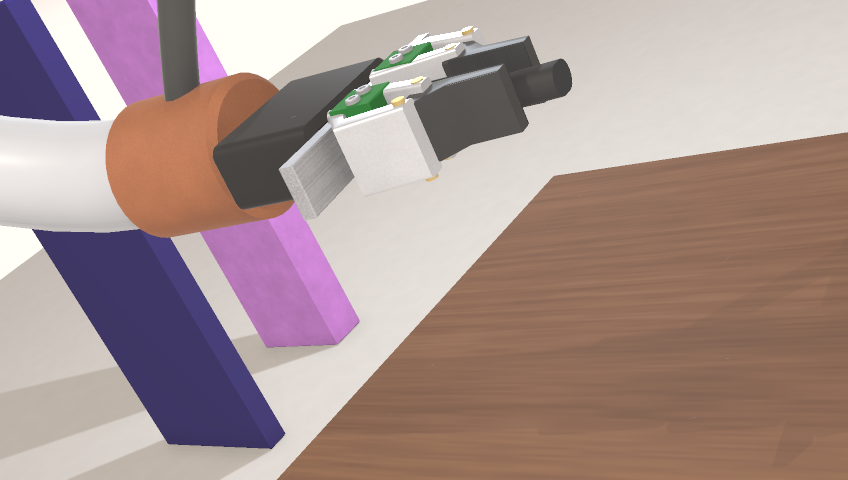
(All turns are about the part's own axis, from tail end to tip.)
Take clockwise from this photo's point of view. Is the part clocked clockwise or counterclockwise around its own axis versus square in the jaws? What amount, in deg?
4° clockwise
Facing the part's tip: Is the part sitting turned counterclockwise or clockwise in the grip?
Clockwise
